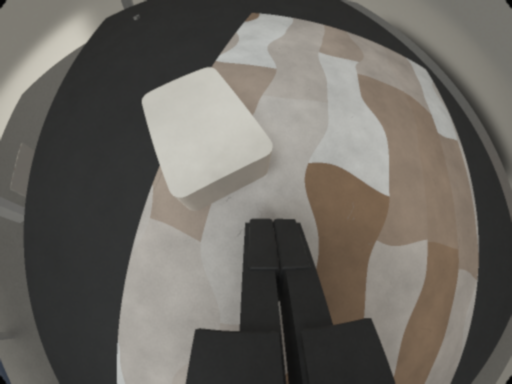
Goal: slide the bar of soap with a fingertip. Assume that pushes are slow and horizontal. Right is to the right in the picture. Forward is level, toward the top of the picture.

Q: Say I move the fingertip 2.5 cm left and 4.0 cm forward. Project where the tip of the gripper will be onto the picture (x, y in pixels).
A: (223, 162)

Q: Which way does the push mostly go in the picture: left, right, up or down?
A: up

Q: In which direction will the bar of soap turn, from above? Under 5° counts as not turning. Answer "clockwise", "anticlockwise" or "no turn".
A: no turn
